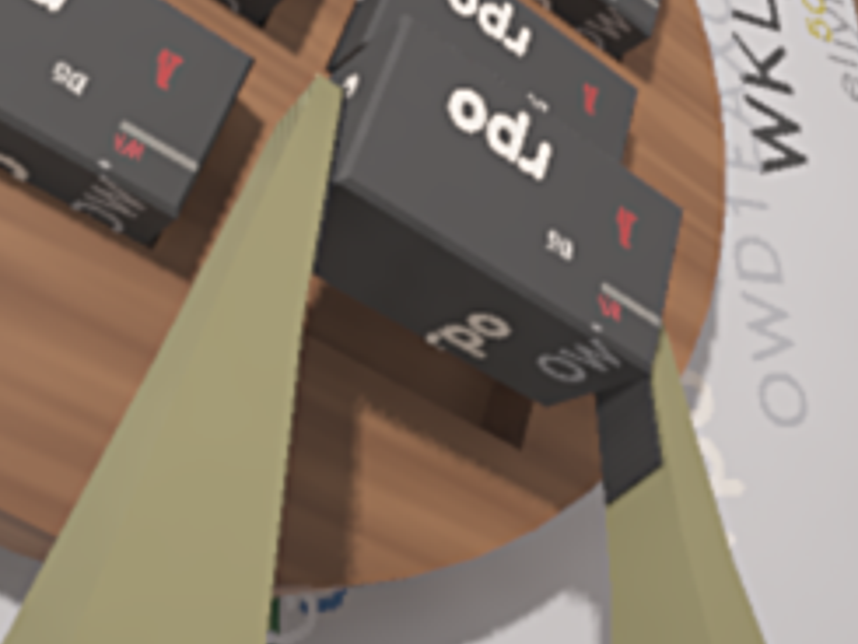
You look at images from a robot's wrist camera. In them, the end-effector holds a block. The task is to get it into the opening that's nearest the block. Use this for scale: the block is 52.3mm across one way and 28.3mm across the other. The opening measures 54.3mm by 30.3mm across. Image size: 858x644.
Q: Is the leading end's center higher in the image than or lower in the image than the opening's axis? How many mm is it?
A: 4.0 mm higher

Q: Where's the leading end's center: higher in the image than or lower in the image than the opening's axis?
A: higher

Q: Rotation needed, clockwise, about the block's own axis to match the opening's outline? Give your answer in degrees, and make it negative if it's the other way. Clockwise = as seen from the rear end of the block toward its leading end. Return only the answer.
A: 0
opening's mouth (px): x=411, y=290
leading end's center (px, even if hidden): x=432, y=249
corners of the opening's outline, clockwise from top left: x=299, y=124, x=562, y=290, x=521, y=451, x=224, y=290
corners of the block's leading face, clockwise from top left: x=322, y=93, x=576, y=257, x=539, y=401, x=257, y=239
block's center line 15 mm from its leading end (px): x=490, y=218
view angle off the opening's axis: 36 degrees
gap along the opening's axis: 9.6 mm
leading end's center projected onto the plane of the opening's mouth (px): x=399, y=267
